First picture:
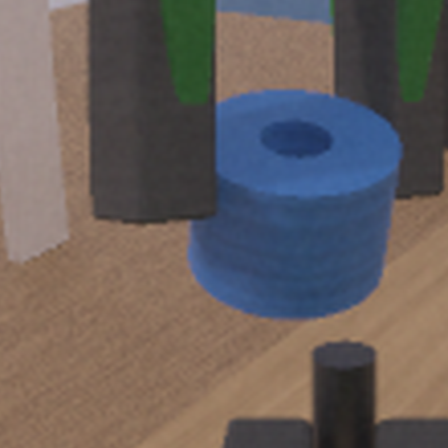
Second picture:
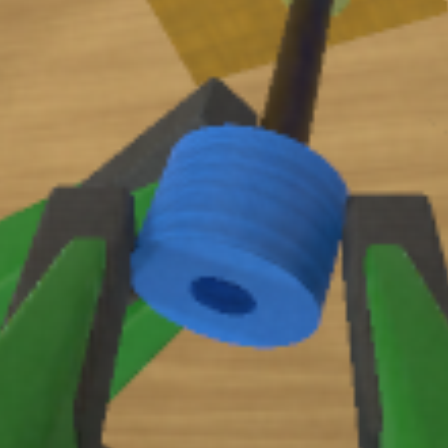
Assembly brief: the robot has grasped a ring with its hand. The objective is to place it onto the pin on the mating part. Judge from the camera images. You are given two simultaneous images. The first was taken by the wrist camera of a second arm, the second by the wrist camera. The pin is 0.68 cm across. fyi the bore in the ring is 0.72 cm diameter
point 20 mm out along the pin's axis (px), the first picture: (342, 164)

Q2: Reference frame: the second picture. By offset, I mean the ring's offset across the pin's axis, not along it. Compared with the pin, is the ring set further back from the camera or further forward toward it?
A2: Further forward

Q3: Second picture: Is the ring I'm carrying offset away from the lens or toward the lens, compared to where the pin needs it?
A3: It's offset toward the lens.
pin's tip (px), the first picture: (344, 354)
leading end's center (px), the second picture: (259, 184)

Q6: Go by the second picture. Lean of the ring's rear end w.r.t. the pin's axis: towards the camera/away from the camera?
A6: away

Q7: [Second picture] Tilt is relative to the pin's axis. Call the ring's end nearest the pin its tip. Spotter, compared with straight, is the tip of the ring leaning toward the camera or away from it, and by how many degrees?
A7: Toward the camera, 18°

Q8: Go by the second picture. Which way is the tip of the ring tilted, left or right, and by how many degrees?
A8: Right, 5 degrees

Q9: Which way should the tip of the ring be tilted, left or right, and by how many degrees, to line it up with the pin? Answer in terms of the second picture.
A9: Left, 5 degrees
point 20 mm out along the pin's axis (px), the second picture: (245, 315)
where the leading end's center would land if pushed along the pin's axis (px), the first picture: (288, 330)
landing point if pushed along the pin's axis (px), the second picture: (269, 142)
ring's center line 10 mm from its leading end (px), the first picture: (292, 179)
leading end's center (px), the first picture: (286, 259)
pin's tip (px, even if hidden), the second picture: (269, 201)
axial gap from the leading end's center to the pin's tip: 8.2 mm

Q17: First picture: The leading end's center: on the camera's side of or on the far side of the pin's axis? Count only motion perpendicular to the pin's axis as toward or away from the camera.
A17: far side

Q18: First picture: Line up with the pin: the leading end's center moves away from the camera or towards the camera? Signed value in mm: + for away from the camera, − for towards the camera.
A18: -6.4
